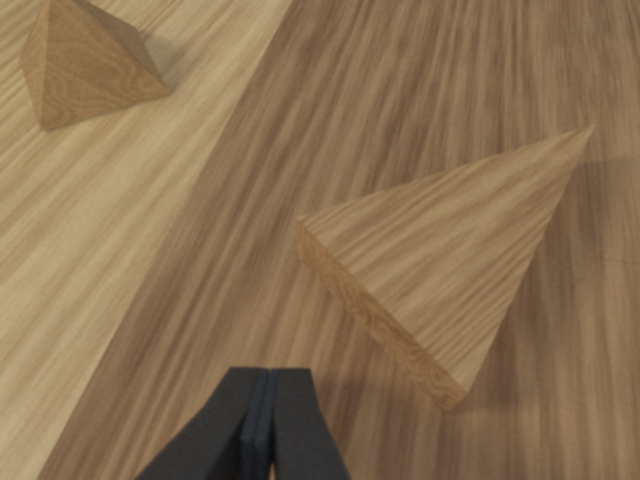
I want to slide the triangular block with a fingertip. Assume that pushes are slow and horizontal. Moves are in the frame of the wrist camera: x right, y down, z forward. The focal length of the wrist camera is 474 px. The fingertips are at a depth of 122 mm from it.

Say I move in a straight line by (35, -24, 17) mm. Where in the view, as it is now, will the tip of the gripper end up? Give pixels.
(395, 289)

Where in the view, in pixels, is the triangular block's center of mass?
(451, 247)

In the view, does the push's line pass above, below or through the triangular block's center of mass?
Through it

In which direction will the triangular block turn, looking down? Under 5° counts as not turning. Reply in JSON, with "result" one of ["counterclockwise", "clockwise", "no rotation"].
{"result": "no rotation"}

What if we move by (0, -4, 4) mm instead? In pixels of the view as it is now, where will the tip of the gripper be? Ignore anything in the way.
(271, 371)

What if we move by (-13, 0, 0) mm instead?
(220, 391)
